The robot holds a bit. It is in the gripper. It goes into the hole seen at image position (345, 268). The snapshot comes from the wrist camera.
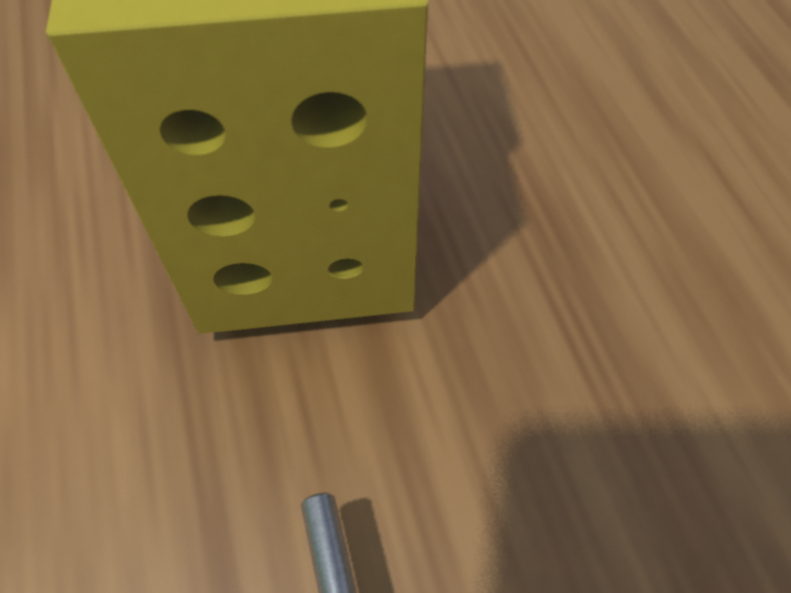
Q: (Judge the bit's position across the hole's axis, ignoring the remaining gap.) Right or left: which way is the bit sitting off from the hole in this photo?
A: left

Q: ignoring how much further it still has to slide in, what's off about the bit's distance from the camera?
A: it's too far

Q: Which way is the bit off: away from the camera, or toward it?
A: away

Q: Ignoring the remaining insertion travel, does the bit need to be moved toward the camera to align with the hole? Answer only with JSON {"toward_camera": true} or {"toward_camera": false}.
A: {"toward_camera": true}

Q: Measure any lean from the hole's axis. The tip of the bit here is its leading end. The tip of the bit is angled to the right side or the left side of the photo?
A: It is angled to the left side.

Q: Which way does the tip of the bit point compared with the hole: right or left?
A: Left
